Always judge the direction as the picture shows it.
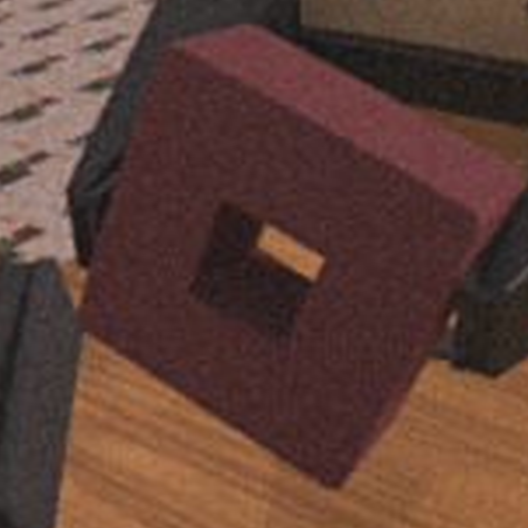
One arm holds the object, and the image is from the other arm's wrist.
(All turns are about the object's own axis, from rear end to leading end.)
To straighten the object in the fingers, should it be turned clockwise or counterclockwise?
counterclockwise
